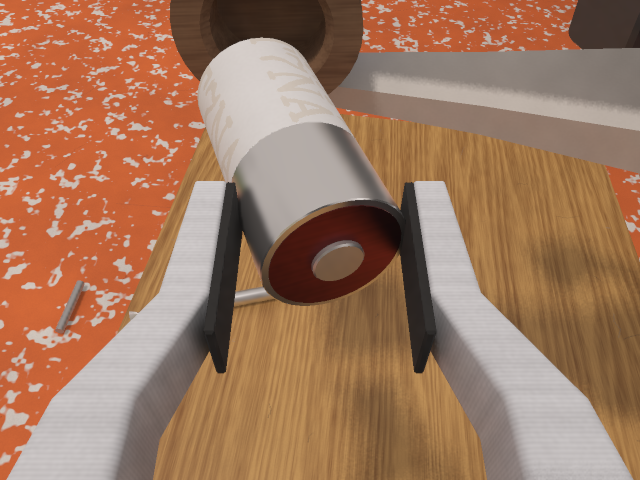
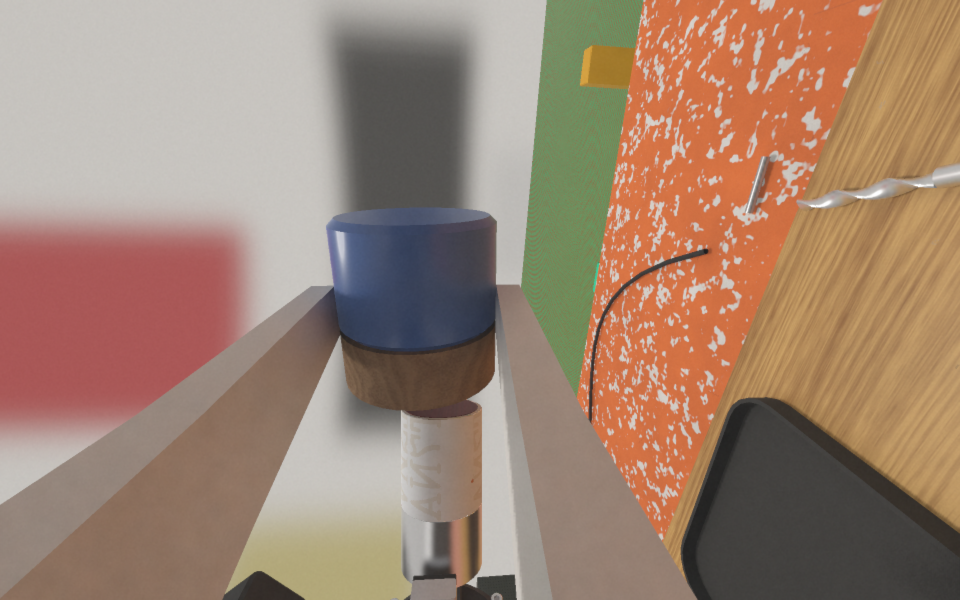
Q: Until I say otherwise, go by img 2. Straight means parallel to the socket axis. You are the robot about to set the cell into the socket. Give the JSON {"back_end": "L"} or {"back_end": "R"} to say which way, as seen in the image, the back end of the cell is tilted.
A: {"back_end": "L"}
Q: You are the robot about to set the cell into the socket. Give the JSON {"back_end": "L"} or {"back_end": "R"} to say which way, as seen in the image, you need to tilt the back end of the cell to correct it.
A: {"back_end": "R"}
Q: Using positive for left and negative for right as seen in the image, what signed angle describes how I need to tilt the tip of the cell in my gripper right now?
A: 3°
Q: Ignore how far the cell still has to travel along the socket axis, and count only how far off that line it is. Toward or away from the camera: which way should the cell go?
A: Toward the camera
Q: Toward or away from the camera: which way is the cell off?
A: Away from the camera
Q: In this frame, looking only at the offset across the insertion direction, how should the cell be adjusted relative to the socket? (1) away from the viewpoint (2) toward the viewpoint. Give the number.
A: 2
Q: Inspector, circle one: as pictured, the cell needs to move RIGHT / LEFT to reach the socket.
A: Left
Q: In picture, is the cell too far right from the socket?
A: Yes
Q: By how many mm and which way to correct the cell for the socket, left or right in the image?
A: 5.5 mm left
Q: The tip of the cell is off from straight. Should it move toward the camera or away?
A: toward
